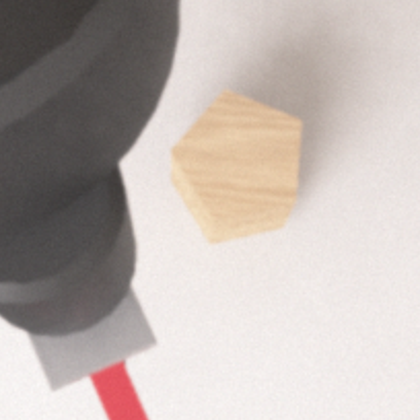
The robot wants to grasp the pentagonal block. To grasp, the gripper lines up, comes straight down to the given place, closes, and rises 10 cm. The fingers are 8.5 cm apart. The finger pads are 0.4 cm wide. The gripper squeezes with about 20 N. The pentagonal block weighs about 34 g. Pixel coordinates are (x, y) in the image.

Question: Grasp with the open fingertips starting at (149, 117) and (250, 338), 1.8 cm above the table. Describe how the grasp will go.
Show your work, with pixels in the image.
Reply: Way in: clear.
The fingers overlap it by 2.6 cm from their tips.
They only catch its edge, so the first finger pushes it aside.
Answer: A finger catches its edge, and pushes it aside.
